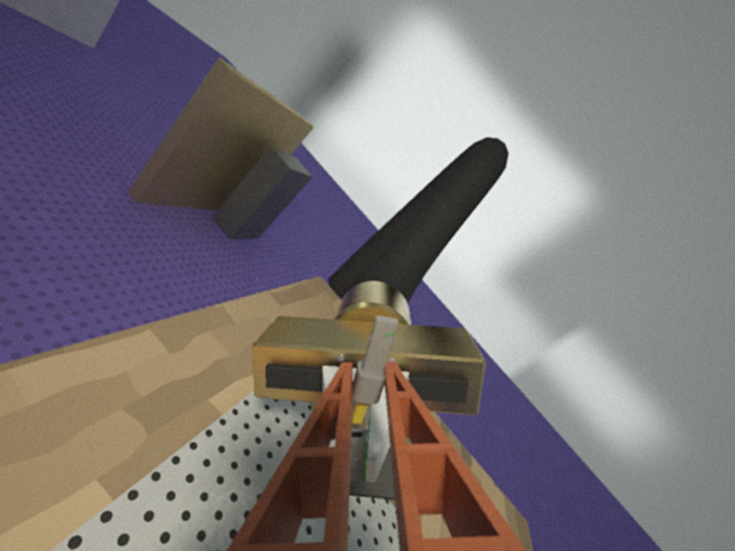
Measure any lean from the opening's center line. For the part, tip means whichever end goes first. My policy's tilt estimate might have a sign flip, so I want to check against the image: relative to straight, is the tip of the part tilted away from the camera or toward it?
The tip is tilted away from the camera.

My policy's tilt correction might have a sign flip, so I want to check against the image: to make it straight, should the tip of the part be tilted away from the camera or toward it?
The tip should be tilted toward the camera.

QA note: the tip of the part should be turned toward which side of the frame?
Right

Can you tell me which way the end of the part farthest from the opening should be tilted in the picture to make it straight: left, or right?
Left

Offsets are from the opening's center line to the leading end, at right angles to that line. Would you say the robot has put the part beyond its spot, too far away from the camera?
No

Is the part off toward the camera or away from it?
toward
